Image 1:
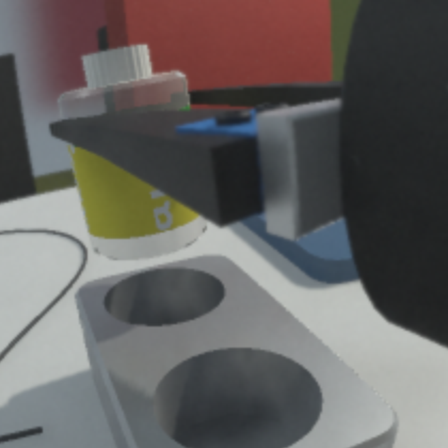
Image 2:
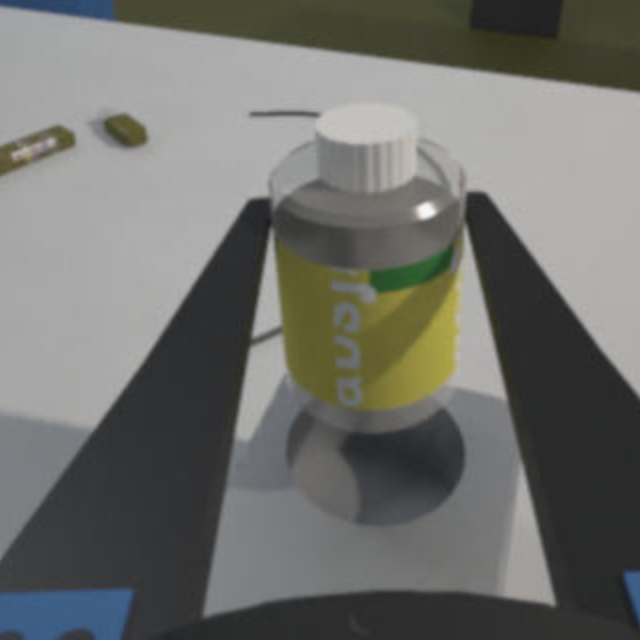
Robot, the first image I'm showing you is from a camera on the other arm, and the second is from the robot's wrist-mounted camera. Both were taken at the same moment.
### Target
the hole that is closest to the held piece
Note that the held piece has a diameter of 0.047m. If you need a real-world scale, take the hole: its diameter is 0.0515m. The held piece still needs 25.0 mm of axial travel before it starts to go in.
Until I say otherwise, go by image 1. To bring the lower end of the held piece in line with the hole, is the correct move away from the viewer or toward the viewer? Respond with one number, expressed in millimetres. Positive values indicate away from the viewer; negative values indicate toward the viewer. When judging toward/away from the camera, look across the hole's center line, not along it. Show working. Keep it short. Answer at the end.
Image 1: leading end at [149, 237], hole at [164, 293]
Image 2: leading end at [372, 372], hole at [375, 445]
Let g be the gap along the axis, d the offset away from image 1's camera, and s the offset to the right in image 1
s ≈ -3.3 mm
In image 1 it looks 23.1 mm out along the axis: 0.89 g + 0.46 d = 23.1
In image 2 it looks -2.0 mm across the axis (right is positive): 0.45 d + 0.89 s = -2.0
Solving: g = 24.9 mm, d = 2.1 mm
Final answer: -2.1
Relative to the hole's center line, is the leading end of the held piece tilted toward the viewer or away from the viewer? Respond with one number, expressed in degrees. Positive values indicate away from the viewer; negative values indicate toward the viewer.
-1
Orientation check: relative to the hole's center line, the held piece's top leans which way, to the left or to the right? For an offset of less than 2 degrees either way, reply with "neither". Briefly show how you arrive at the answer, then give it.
Leading end at [149, 237]
50 mm back along its center line: [126, 115]
If it were straight, that would be at [136, 113]
The difference has a component of 9.9 px to the left
At about 2.73 px/mm, that's 9.9 / 2.73 = 3.6 mm
Its top leans asin(3.6 / 50) = 4° that way, so its leading end points to the right
Final answer: Left
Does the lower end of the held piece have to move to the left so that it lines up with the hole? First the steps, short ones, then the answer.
Leading end at [149, 237], hole at [164, 293]
Gap along the axis ≈ 25.0 mm
Pushed straight in, it lands at [156, 292]
Its miss has a component of 7.7 px to the left
Scale that way ≈ 2.37 px/mm
Offset = 7.7 / 2.37 = 3.2 mm
Final answer: No
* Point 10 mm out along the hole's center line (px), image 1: [161, 272]
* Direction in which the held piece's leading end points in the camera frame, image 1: [0.14, 0.83, 0.55]
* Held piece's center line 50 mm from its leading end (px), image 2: [368, 216]
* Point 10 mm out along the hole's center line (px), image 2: [377, 420]
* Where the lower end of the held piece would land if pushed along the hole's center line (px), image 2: [369, 435]
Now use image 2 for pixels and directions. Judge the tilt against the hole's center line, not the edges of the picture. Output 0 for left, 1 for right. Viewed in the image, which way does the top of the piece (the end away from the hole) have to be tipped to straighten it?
1
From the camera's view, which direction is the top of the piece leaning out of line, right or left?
Left
